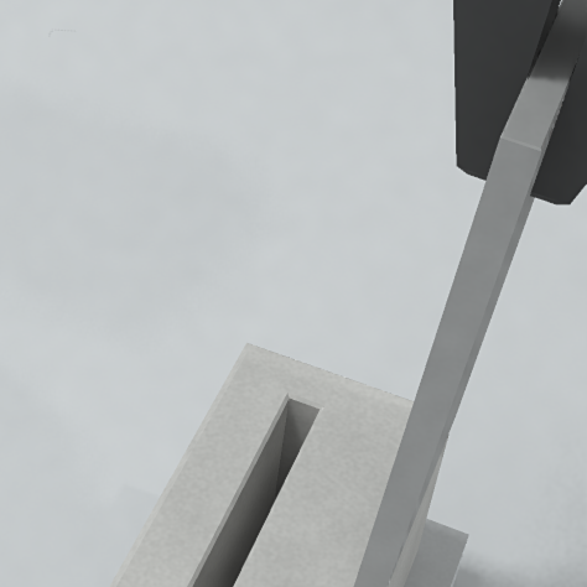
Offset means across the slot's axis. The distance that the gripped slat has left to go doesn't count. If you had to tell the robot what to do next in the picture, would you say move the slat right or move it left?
I'd say move it left.
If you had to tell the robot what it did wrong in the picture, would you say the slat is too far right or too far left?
I'd say it's too far right.
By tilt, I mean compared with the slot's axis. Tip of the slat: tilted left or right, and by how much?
Left by 3°
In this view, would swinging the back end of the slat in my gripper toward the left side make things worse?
No
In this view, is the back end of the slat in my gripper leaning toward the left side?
No
